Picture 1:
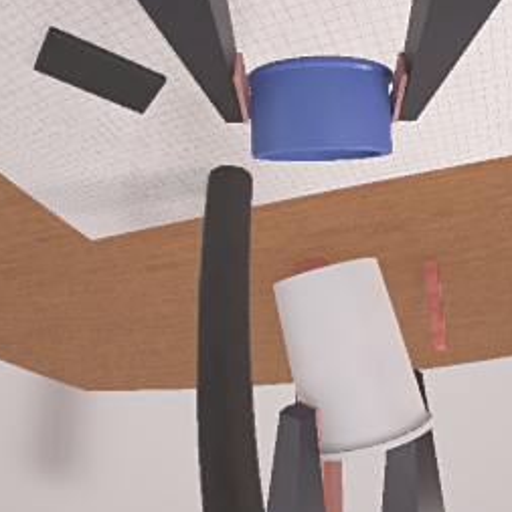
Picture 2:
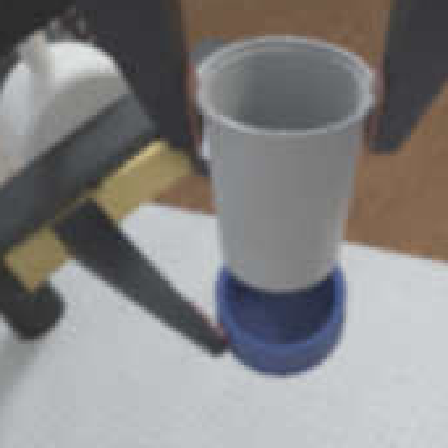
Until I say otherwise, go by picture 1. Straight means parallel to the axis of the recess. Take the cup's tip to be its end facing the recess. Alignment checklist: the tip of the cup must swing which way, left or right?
right
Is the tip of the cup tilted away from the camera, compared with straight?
Yes
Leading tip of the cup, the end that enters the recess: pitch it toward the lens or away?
Toward the lens
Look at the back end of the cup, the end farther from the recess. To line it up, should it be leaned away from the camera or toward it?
Away
